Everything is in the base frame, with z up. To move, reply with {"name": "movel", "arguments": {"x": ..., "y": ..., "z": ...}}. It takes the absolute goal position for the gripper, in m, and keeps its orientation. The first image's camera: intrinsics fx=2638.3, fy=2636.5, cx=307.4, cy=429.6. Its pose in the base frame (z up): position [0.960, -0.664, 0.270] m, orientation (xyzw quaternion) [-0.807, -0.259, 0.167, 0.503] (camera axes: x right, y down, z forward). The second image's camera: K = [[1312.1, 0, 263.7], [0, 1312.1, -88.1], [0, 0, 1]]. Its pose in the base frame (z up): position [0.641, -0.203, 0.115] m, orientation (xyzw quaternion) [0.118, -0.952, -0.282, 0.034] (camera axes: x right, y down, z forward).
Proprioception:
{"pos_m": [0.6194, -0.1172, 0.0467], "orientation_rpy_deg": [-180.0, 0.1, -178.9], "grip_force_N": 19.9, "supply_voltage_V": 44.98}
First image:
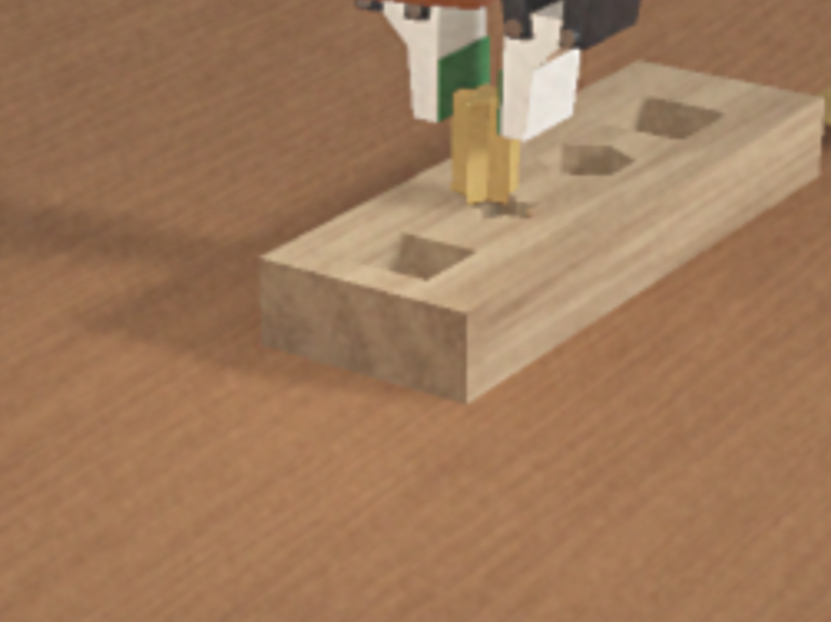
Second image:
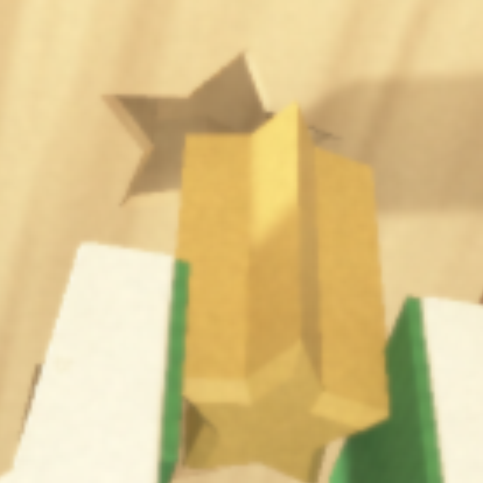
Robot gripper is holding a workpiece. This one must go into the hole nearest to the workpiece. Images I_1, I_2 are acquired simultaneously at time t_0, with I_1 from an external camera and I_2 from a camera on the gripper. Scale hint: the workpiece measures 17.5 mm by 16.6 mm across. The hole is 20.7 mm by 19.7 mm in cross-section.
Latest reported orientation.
[-180.0, 0.1, -178.9]
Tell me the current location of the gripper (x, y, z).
[0.6194, -0.1172, 0.0467]
